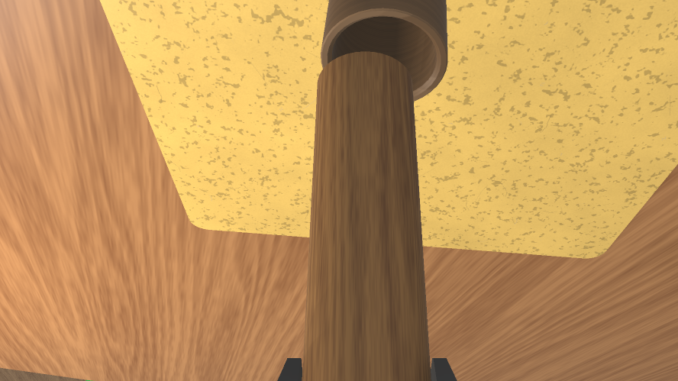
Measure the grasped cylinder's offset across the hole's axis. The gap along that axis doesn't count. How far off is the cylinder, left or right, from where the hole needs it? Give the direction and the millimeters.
4.7 mm left
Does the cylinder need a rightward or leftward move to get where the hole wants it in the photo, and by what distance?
Rightward, 4.7 mm
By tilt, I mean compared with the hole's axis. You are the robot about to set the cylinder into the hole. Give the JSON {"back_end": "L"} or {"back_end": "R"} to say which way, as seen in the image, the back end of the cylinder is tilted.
{"back_end": "R"}
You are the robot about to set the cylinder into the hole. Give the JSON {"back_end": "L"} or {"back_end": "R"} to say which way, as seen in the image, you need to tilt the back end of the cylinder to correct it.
{"back_end": "L"}
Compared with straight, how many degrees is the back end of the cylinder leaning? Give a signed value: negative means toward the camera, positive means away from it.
+3°
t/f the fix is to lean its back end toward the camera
true
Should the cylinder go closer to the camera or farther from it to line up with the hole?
Closer
